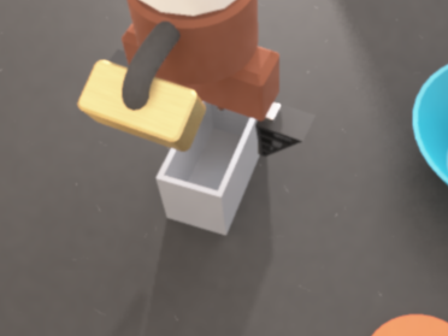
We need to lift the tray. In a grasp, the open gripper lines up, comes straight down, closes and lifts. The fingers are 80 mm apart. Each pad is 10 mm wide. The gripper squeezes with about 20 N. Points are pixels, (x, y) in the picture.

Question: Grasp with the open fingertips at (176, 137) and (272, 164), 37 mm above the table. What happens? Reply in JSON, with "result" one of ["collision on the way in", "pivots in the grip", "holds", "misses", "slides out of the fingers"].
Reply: {"result": "holds"}
